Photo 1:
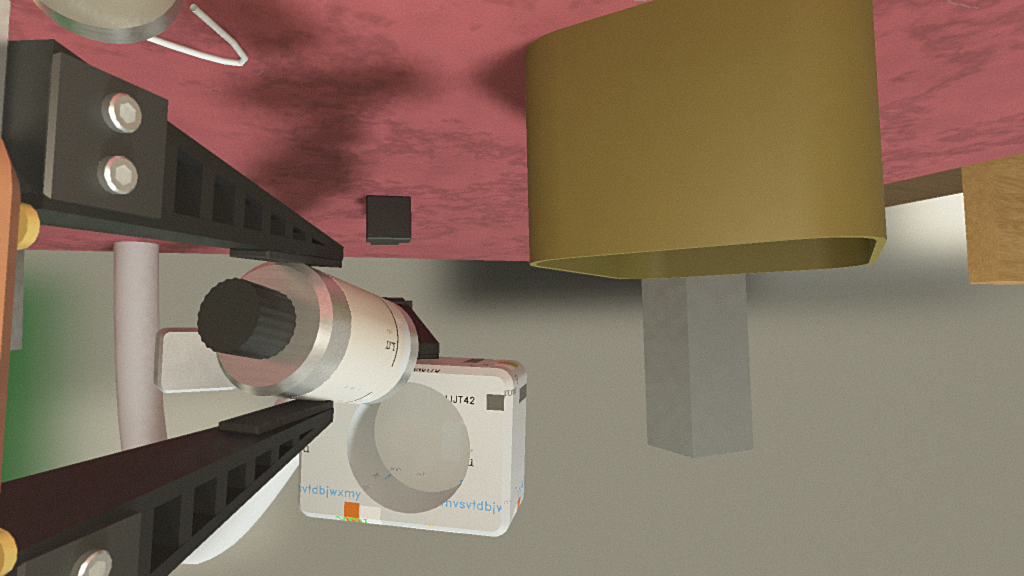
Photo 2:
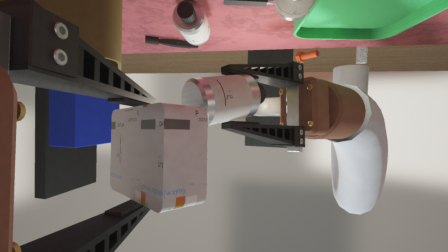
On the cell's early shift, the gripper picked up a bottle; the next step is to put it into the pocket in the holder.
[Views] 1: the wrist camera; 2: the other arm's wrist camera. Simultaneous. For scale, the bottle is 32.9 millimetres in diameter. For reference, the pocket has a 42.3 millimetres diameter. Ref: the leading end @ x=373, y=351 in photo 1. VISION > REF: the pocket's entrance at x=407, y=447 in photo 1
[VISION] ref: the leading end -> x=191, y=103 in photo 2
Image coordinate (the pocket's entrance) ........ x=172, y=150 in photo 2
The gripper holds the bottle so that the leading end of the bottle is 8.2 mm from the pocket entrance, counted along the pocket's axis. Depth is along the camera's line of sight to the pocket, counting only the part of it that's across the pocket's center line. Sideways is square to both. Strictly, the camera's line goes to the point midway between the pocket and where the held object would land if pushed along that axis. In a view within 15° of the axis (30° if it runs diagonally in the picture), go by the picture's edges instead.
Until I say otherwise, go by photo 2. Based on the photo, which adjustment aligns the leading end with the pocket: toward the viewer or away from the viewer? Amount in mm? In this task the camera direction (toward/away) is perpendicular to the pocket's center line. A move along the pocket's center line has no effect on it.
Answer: 8 mm away
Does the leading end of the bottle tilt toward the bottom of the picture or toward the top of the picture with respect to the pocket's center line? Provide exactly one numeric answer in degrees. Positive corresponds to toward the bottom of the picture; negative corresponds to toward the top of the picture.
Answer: 12
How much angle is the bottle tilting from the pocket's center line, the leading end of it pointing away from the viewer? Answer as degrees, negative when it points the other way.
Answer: 6
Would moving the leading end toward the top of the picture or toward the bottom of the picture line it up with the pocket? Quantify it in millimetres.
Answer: 32 mm down
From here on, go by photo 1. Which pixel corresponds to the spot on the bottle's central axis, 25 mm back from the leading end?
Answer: x=327, y=339
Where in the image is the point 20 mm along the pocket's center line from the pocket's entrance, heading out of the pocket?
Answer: x=381, y=464
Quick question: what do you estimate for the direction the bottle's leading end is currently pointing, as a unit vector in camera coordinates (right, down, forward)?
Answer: [0.28, 0.23, 0.93]
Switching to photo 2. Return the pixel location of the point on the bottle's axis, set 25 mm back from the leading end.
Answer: x=221, y=99
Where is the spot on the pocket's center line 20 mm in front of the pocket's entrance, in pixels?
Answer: x=197, y=149
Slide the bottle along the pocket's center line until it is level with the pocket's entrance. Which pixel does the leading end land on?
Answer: x=181, y=102
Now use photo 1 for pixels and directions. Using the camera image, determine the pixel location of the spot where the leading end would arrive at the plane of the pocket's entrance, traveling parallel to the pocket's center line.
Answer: x=384, y=349
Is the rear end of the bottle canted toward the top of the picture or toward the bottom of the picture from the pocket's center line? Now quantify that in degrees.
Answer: 13° up
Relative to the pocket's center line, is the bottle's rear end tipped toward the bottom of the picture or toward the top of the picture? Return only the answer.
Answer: up
